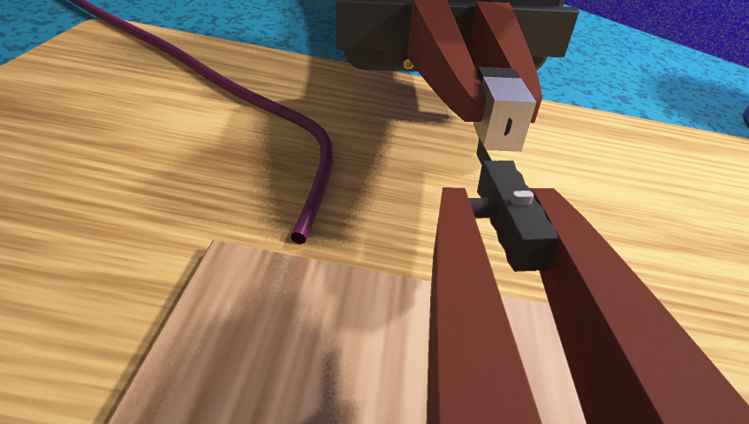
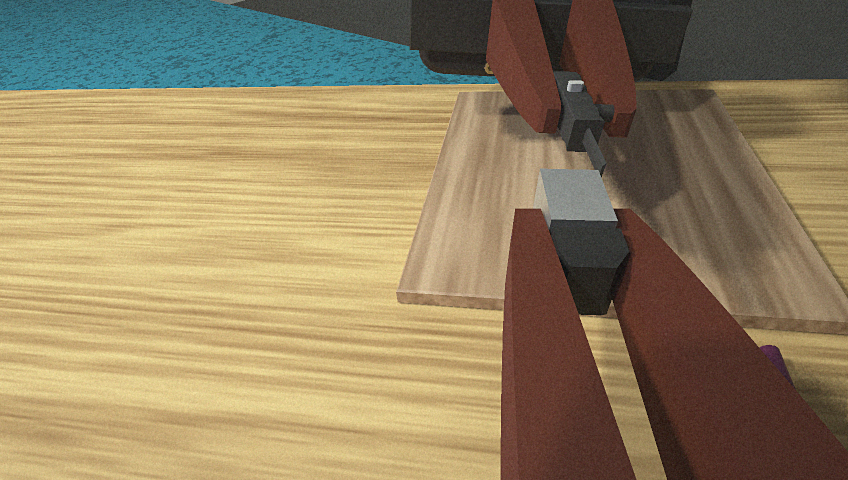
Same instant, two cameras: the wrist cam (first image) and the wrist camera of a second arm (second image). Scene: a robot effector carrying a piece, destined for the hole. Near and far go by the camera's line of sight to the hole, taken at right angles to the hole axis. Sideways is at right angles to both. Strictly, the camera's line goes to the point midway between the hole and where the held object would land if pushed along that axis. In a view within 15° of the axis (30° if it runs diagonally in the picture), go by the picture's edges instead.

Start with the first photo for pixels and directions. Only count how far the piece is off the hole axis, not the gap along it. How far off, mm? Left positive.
8.5 mm
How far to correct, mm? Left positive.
-8.5 mm
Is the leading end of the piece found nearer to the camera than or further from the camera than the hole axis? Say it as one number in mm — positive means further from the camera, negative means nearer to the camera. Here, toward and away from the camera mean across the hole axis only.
-5.3
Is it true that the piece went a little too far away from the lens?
No
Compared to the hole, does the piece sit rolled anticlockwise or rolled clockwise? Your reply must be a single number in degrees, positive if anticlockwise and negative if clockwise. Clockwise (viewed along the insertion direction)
2.2
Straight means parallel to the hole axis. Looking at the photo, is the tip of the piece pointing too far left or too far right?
It's pointing too far left.
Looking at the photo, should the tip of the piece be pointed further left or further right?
It should be pointed further right.
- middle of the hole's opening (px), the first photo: (508, 127)
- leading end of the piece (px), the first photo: (478, 145)
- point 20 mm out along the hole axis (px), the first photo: (529, 169)
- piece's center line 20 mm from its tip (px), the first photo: (503, 192)
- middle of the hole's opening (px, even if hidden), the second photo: (561, 201)
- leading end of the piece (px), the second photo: (601, 172)
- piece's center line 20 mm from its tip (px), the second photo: (578, 122)
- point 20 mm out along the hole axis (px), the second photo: (547, 147)
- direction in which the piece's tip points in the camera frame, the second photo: [0.02, 0.68, -0.73]
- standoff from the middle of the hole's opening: 10.4 mm
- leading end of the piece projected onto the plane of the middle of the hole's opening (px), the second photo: (613, 202)
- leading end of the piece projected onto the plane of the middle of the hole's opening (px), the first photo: (471, 125)
